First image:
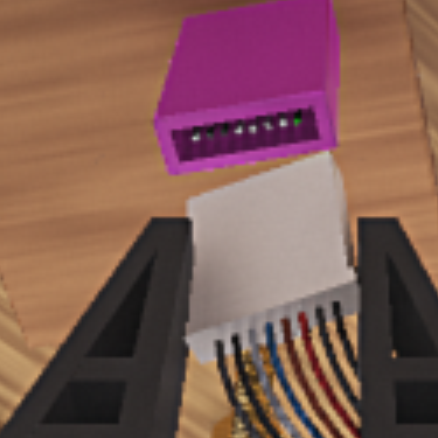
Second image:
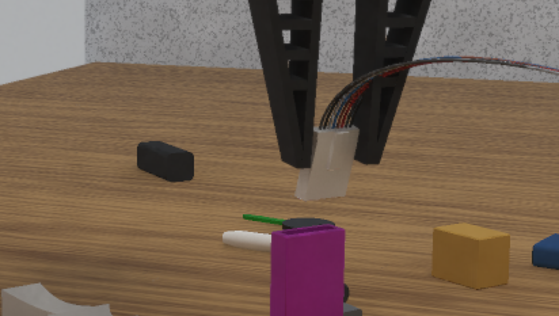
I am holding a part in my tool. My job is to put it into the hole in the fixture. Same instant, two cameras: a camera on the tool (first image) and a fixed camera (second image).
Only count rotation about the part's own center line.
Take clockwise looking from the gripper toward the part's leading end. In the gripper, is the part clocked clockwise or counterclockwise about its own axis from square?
Counterclockwise
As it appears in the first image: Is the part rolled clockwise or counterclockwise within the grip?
Counterclockwise
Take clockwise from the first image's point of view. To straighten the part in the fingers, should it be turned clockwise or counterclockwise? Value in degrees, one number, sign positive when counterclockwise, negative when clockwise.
-19.8
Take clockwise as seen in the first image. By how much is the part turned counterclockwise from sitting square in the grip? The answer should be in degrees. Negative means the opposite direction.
19.8
